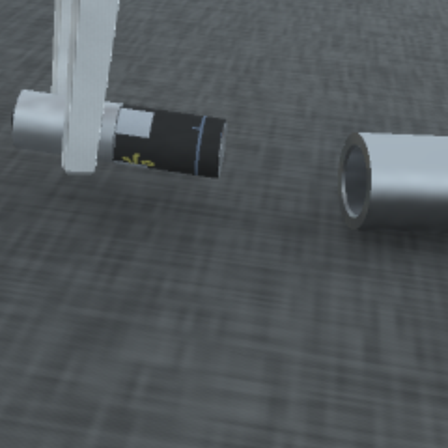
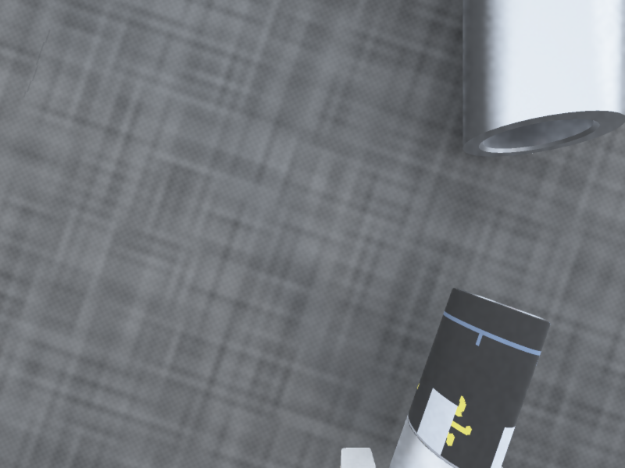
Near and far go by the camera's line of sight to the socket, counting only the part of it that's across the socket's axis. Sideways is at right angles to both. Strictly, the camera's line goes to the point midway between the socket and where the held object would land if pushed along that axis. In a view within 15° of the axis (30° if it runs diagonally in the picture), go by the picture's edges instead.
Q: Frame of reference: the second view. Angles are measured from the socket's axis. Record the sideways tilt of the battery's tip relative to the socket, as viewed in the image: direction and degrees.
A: Right, 15°
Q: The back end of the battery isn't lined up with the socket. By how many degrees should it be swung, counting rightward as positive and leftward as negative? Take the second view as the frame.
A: +15°
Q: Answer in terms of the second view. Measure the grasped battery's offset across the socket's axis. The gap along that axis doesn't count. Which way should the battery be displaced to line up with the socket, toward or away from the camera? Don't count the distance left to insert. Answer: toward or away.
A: away
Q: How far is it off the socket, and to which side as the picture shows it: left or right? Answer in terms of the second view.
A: 5 mm to the left
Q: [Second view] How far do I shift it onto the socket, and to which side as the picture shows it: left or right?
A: 5 mm to the right
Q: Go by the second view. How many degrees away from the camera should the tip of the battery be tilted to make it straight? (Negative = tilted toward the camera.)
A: -13°
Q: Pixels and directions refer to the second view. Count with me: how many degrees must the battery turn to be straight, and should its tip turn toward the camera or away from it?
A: 13 degrees, toward the camera.
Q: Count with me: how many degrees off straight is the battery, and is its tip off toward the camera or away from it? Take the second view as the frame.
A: 13 degrees, away from the camera.
